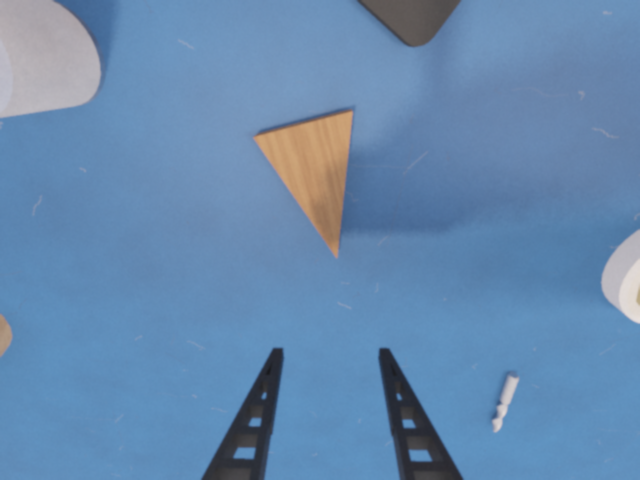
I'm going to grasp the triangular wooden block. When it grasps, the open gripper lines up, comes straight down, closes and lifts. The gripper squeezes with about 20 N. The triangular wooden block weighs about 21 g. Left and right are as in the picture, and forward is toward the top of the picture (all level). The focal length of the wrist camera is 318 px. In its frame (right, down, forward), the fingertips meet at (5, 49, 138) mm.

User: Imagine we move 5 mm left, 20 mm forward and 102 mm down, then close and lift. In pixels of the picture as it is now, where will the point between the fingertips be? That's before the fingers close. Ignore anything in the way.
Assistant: (323, 214)

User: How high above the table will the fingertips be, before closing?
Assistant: 6 mm

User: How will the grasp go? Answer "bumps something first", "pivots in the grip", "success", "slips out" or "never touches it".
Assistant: success

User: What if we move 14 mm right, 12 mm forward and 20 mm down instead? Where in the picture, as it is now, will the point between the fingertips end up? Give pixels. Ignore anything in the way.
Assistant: (361, 301)

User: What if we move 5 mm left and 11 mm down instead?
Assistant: (321, 334)

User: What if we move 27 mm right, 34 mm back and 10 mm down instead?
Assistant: (383, 385)

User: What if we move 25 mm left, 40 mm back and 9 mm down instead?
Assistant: (281, 392)
